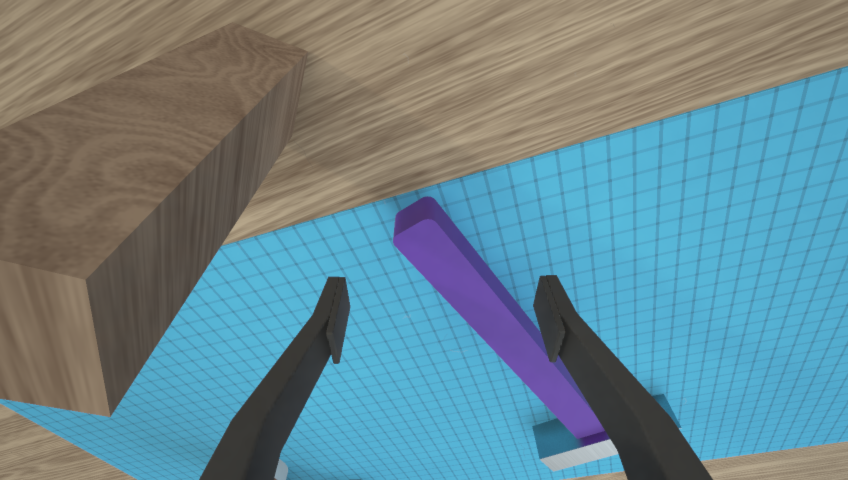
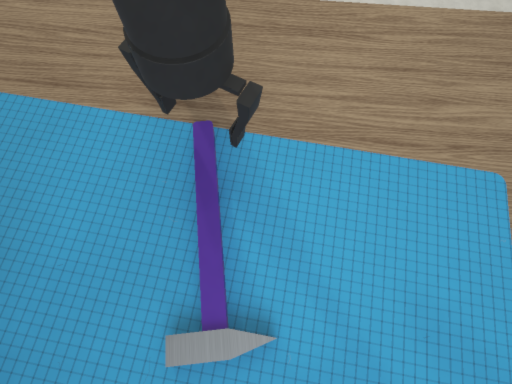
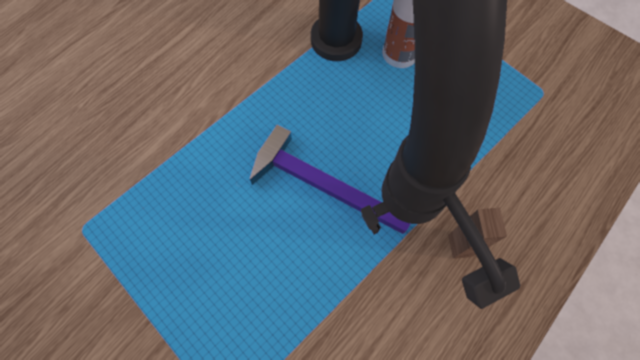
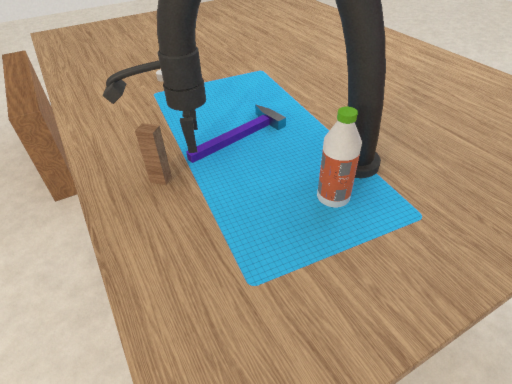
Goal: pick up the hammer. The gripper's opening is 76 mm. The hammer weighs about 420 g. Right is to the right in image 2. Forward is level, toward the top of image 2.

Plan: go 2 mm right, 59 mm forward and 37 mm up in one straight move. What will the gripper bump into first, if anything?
The tall block
